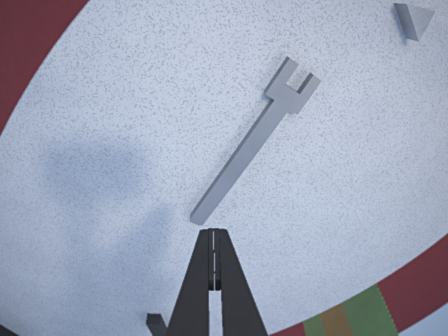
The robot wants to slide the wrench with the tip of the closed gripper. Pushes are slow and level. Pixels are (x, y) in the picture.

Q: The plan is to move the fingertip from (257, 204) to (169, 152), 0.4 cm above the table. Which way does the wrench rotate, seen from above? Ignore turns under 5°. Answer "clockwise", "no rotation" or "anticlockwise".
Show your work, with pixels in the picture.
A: In the picture, it goes mostly left.
The center of mass is at (249, 147).
The push's line passes below the center of mass.
Pushing left, below the center of mass, turns it clockwise.
Answer: clockwise
